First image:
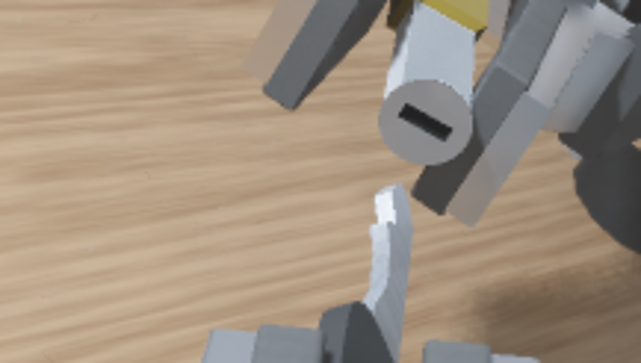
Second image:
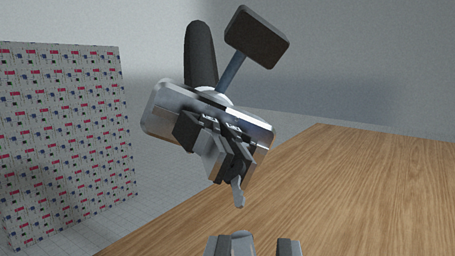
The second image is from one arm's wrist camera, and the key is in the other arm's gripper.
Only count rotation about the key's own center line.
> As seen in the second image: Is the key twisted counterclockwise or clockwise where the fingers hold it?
Clockwise
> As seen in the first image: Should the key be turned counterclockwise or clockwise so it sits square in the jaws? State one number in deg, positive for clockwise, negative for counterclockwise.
25
